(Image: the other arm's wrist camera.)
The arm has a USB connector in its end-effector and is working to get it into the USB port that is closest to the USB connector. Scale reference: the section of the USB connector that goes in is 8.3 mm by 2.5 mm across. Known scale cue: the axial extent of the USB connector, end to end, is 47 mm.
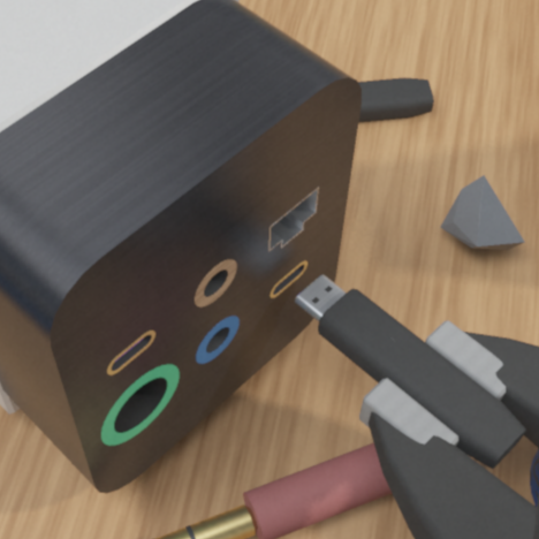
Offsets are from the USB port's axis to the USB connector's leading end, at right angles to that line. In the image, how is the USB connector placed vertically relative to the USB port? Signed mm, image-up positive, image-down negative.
+1.1 mm
